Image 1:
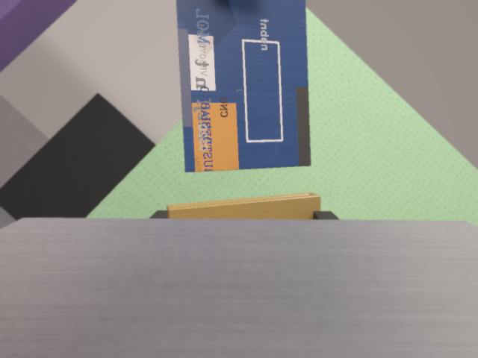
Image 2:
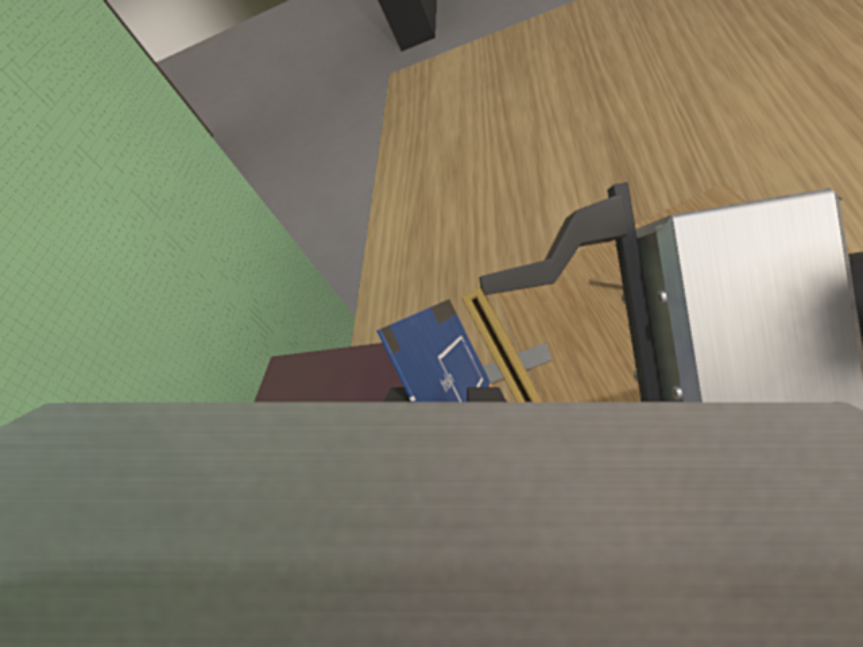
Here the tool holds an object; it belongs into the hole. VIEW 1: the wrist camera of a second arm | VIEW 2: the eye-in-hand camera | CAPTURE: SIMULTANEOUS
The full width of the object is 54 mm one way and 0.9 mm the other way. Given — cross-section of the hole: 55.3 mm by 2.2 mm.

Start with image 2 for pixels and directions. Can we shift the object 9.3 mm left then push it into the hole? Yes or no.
No. That move goes the wrong way. Swing the object's rear end 5° right and 2° toward the top of the picture, pivoting on its tip. Move the object 9.3 mm right. Then slide it straight in.
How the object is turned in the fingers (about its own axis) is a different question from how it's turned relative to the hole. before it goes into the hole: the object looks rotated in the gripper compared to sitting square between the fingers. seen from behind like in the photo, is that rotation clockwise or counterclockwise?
counterclockwise
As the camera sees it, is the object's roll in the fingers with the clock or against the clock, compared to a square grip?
against the clock
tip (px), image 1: (251, 169)
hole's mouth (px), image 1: (247, 199)
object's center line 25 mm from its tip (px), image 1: (248, 107)
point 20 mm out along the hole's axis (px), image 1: (246, 148)
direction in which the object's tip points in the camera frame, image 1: [0.04, 1.00, 0.05]
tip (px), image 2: (482, 368)
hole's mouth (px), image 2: (508, 365)
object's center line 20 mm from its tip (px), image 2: (475, 380)
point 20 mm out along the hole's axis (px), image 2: (510, 374)
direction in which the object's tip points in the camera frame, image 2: [0.18, -0.10, 0.98]
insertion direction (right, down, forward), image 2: [0.09, -0.06, 0.99]
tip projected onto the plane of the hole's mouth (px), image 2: (483, 364)
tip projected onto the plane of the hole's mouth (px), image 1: (251, 195)
